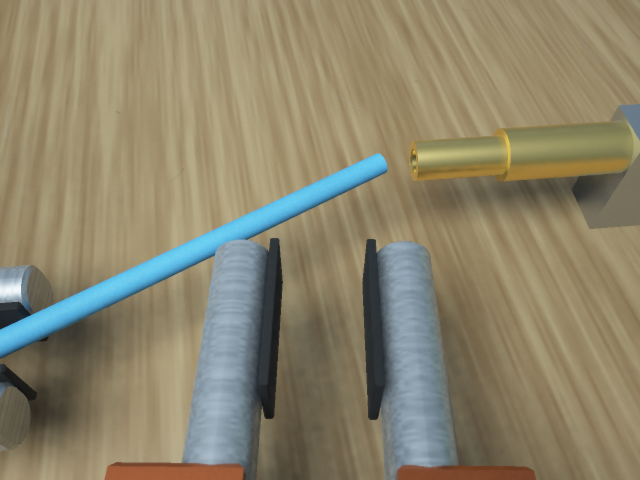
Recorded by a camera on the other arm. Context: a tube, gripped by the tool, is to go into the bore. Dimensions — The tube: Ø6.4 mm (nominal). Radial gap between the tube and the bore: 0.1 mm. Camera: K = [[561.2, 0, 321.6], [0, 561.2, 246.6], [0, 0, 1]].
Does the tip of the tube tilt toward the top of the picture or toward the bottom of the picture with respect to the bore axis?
Up
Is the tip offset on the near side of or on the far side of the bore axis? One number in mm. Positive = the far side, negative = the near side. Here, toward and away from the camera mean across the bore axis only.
0.0
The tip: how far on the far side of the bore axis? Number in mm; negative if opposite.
0.0
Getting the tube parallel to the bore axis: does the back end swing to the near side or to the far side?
Far side
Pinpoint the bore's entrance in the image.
(413, 161)
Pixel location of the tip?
(381, 163)
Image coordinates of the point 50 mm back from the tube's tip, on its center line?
(230, 234)
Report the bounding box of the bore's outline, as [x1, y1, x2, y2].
[410, 150, 416, 172]
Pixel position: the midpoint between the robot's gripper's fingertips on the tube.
(28, 351)
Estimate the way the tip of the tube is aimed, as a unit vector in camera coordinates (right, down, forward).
[0.85, -0.43, 0.30]
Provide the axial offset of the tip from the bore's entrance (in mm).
9.8 mm
